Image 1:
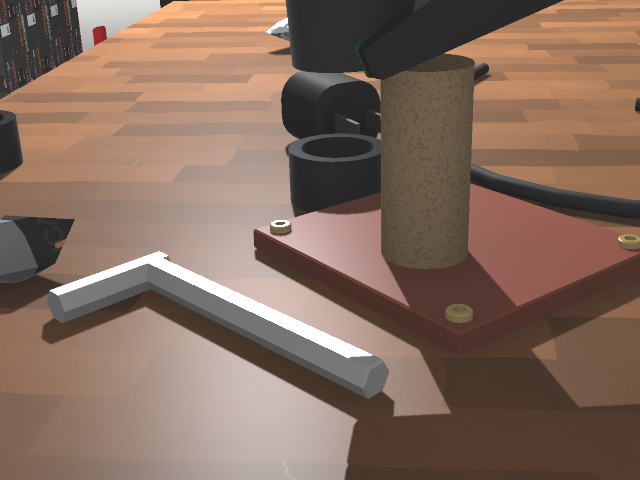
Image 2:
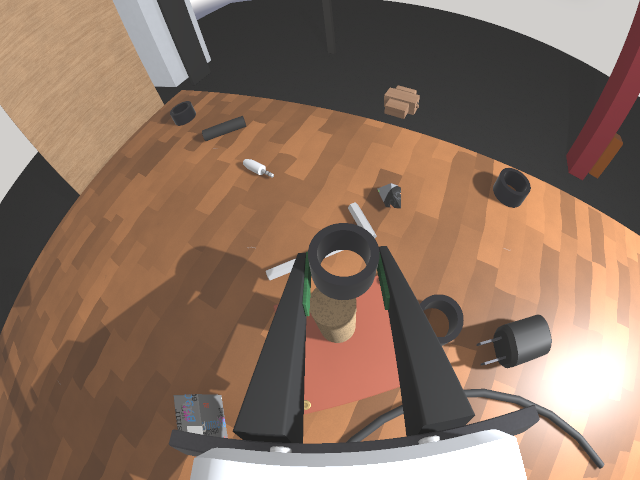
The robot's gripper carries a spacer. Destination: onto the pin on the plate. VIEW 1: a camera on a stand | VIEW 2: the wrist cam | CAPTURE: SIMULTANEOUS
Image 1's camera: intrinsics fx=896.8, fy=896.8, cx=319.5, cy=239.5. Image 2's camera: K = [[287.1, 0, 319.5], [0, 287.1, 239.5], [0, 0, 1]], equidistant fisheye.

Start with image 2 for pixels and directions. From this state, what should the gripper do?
Tilt the spacer's rear end 3.0° to the left and 2.6° toward the viewer, pivoting on its lower end. Move the spacer 7.2 mm to the left and 15.1 mm toward the viewer. Then push it straight on.
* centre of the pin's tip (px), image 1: [427, 62]
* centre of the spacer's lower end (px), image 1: [356, 59]
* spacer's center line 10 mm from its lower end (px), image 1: [353, 16]
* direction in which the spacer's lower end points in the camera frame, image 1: [0.09, 0.93, 0.36]
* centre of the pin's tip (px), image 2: [332, 303]
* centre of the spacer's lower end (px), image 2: [343, 270]
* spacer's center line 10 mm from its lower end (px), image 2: [343, 260]
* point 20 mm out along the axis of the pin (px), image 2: [329, 288]
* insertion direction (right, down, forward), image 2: [0.11, 0.49, 0.87]
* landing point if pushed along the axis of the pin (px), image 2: [343, 271]
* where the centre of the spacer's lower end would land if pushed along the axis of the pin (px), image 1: [357, 64]
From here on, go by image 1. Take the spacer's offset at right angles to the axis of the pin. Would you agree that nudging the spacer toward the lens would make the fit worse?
Yes
